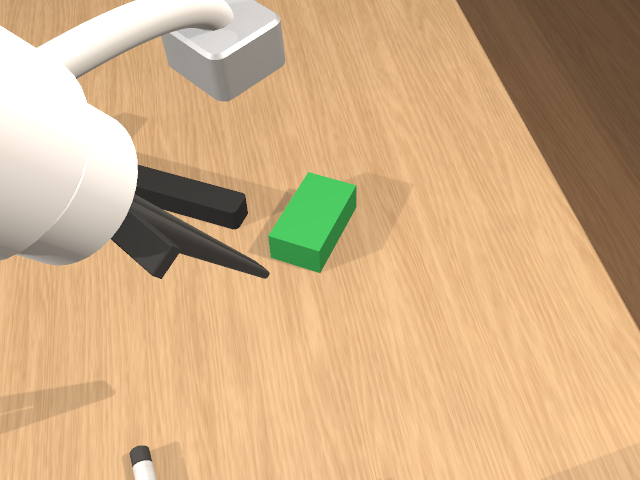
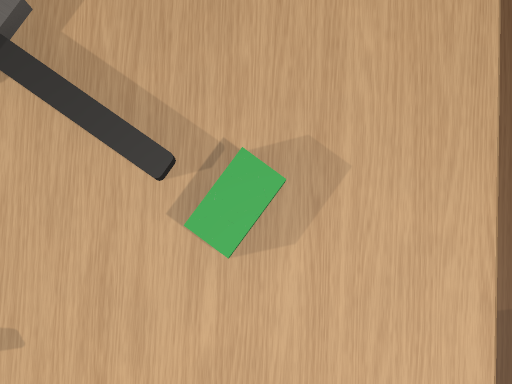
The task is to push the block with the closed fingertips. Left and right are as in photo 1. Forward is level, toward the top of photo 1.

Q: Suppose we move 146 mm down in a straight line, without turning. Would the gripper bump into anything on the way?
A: Yes.
